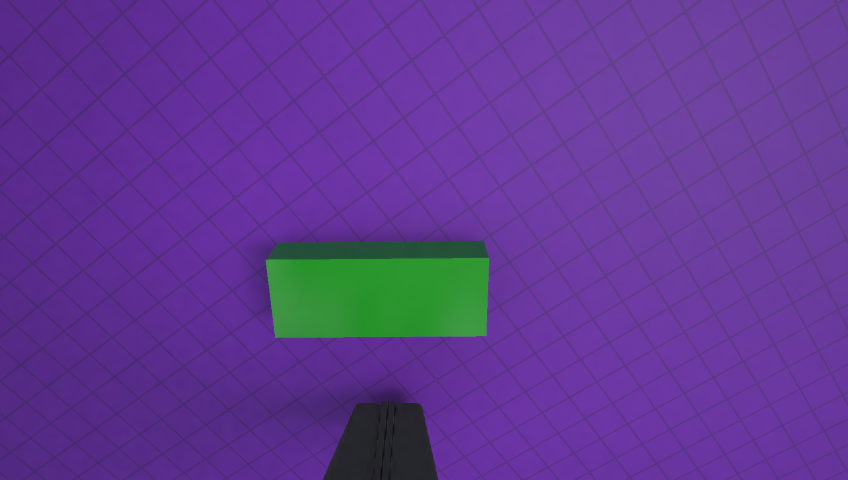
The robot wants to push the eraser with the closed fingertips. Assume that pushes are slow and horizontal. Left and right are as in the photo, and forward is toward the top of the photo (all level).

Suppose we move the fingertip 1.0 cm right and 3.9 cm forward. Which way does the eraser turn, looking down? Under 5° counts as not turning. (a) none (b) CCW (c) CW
b
